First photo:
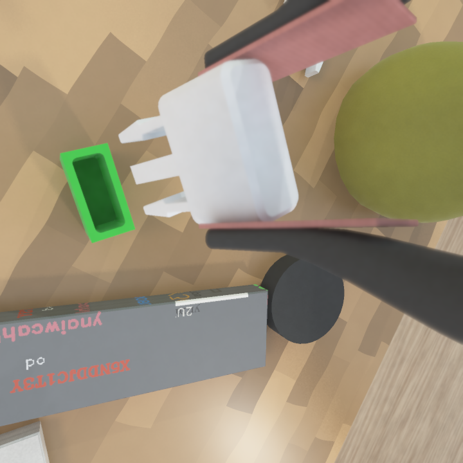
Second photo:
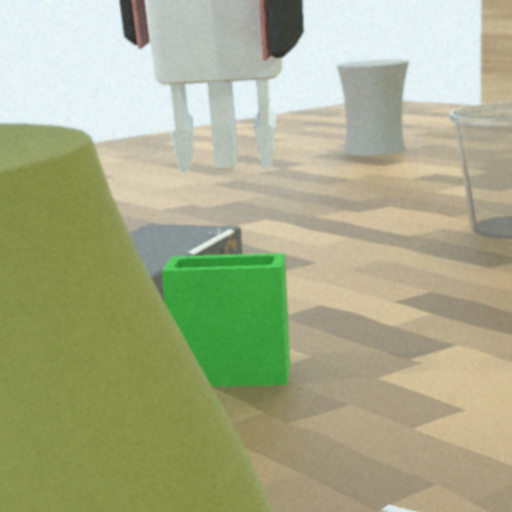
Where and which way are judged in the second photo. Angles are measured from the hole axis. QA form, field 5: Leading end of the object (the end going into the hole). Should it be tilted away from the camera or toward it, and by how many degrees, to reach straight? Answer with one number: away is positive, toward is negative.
-17.6°

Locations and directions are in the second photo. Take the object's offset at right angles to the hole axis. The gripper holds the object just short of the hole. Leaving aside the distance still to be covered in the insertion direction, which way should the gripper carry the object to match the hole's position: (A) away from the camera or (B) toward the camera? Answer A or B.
A

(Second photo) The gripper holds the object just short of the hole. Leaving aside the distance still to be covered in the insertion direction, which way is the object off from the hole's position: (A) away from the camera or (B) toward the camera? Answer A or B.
B

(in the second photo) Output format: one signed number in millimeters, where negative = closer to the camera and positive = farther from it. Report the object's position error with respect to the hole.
-10

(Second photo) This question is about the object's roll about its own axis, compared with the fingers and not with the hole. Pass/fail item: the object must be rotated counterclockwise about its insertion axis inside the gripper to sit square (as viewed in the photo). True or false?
False

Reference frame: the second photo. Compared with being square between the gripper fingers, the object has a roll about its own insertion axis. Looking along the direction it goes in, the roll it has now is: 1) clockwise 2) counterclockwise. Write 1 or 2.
2

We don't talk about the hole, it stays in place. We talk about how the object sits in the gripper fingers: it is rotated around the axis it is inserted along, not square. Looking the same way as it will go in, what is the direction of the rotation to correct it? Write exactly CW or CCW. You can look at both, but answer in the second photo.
CW

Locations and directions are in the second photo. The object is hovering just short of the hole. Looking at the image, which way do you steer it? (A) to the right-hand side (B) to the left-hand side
B

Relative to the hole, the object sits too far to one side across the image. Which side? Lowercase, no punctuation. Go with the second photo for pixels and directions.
right

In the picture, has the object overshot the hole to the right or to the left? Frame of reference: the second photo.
It has overshot to the right.
